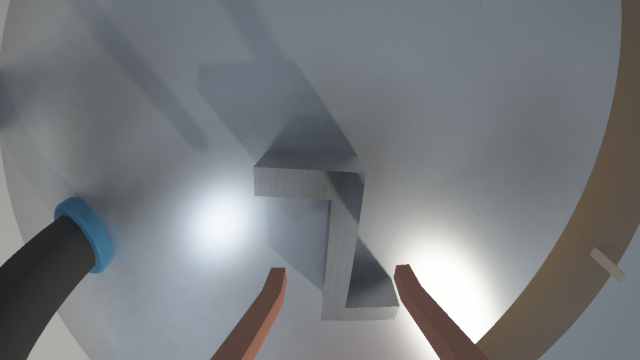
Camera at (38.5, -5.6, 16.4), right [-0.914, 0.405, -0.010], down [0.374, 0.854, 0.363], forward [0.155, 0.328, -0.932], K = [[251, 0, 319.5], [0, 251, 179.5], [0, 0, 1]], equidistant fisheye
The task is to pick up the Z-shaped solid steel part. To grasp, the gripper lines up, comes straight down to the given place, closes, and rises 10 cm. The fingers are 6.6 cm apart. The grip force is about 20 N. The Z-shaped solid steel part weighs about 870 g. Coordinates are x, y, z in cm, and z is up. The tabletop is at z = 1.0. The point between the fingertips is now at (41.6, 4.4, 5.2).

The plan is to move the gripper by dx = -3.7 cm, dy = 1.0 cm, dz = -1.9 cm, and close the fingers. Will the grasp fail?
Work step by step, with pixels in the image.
Open fingertips: (348, 248) and (440, 243)
Their height above the table: 2.2 cm
Way in: a finger hits the Z-shaped solid steel part at (336, 251).
Answer: Yes
